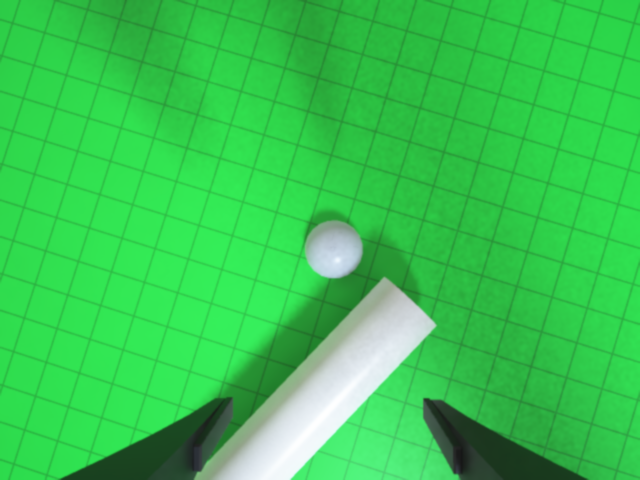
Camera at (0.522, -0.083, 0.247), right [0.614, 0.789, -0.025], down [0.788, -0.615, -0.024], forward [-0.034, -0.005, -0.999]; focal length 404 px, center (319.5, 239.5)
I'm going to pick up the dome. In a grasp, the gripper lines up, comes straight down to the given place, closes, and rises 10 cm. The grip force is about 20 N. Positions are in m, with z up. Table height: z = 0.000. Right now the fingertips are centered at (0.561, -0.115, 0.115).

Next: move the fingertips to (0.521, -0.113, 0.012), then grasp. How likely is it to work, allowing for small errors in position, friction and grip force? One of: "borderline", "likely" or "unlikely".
unlikely
